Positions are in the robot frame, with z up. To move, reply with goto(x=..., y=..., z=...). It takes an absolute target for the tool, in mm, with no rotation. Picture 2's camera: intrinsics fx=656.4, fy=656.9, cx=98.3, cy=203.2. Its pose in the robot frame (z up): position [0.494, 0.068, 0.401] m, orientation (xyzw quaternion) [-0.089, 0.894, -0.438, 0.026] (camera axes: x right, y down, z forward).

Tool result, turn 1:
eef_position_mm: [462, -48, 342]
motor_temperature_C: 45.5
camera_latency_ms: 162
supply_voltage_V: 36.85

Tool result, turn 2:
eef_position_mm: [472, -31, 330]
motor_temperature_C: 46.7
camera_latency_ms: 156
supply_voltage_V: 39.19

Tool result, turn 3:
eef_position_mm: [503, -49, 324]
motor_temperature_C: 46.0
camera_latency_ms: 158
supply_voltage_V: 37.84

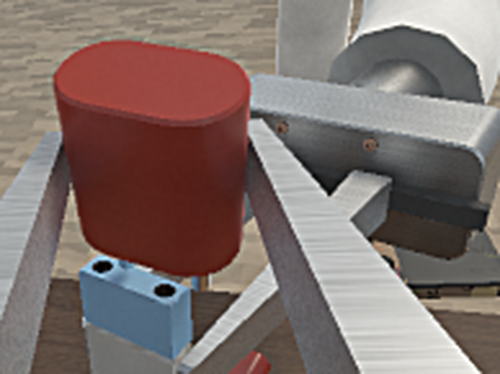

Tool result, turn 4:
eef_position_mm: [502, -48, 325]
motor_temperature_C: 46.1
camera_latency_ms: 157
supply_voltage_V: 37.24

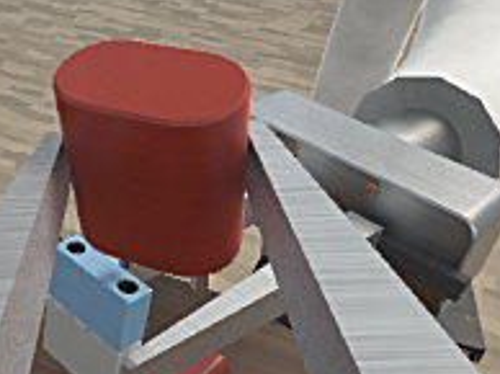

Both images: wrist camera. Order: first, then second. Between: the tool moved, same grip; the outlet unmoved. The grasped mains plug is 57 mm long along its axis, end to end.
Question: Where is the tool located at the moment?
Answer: [502, -48, 325]

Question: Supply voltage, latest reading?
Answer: 37.24 V
